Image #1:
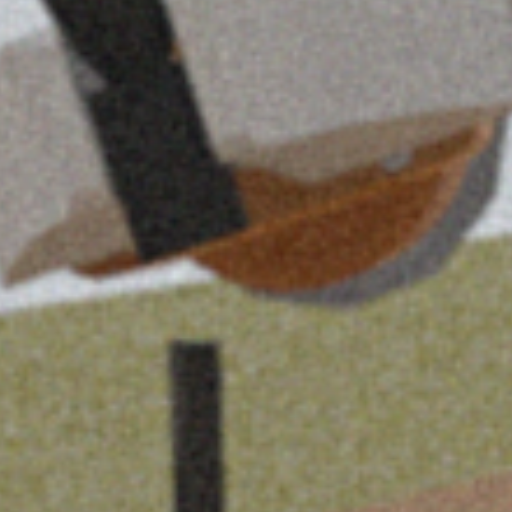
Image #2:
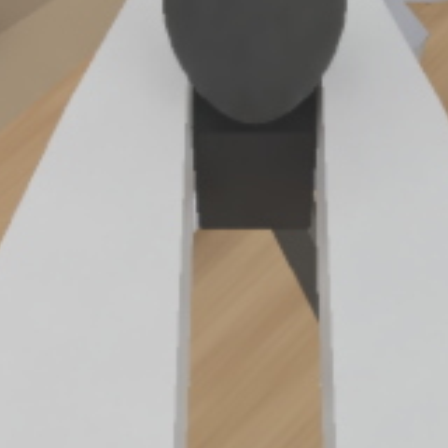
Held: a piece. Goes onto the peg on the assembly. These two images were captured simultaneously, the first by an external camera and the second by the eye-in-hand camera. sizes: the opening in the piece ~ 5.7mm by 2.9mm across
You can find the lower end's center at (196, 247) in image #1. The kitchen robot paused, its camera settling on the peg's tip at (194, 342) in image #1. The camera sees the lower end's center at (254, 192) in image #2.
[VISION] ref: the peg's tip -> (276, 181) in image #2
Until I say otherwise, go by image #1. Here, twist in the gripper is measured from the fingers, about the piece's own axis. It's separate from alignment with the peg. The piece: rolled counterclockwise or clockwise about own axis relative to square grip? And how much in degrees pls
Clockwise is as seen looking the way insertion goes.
0°

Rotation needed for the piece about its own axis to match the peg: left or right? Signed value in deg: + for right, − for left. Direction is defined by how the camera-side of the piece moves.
0

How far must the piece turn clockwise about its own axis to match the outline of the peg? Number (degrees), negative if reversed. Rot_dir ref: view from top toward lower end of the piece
0

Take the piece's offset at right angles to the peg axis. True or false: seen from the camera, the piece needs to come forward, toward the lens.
True

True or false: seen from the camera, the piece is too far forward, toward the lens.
False

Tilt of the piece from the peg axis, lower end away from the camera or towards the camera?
towards
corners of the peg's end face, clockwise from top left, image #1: (170, 340), (221, 339), (219, 345), (167, 345)
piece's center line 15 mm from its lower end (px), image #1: (149, 103)
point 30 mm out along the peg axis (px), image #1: (186, 35)
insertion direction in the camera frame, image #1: [0.03, 0.91, 0.41]
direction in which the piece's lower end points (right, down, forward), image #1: [0.32, 0.92, 0.21]
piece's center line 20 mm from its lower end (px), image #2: (254, 79)
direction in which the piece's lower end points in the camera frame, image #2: [0.00, 0.63, 0.78]
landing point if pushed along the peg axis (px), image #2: (278, 240)
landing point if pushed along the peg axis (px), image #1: (198, 325)

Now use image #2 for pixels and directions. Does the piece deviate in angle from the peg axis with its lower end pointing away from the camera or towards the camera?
away

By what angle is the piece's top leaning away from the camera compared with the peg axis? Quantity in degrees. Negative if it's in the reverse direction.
-16
